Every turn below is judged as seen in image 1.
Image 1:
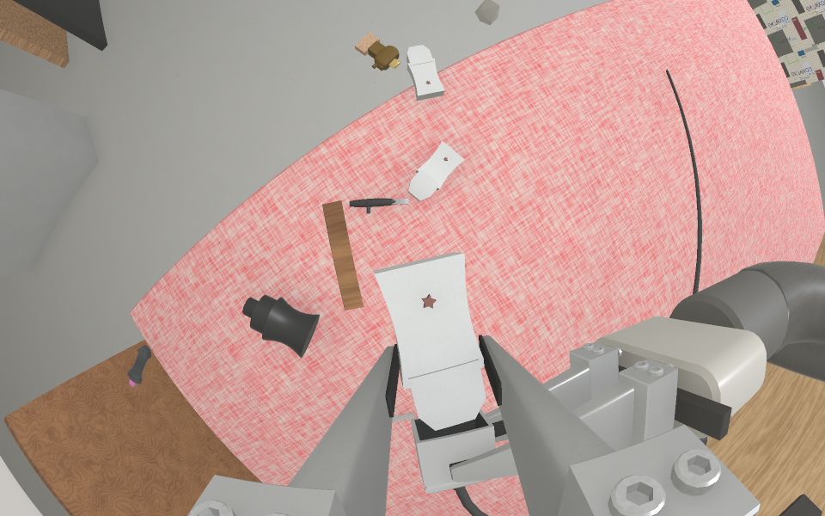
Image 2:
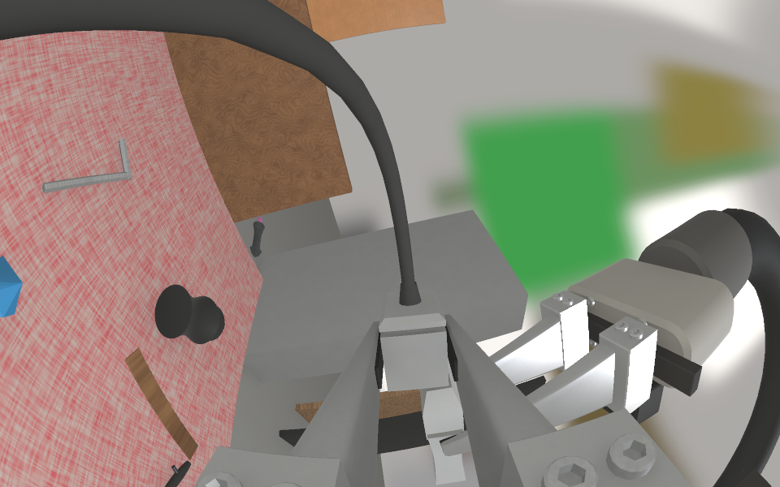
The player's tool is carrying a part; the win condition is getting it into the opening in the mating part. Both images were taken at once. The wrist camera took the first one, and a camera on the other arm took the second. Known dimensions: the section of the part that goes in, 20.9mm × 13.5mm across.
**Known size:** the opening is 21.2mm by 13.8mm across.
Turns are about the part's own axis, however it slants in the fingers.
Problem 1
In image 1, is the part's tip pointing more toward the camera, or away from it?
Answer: away

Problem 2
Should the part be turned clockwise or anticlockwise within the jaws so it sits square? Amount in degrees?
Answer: 10° clockwise

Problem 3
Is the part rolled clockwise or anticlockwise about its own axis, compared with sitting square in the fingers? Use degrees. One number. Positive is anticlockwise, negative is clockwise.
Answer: 10
